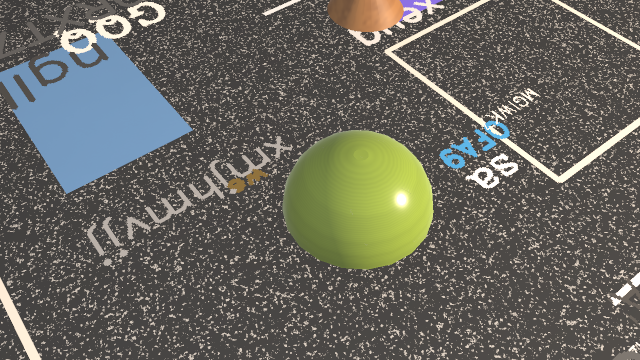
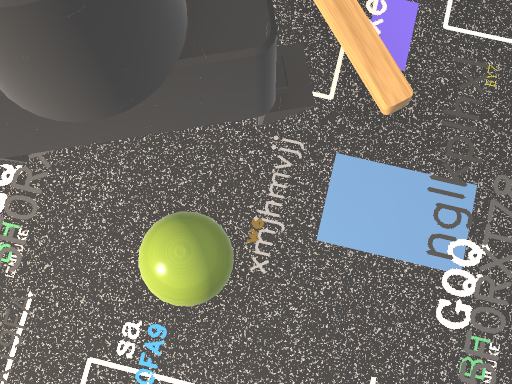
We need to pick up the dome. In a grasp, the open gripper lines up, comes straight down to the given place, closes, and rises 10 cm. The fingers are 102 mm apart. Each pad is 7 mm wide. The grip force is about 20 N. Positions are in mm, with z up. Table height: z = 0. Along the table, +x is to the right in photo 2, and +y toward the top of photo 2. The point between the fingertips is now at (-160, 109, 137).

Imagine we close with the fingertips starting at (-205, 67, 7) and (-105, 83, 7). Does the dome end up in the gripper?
Yes

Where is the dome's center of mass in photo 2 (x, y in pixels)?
(184, 256)
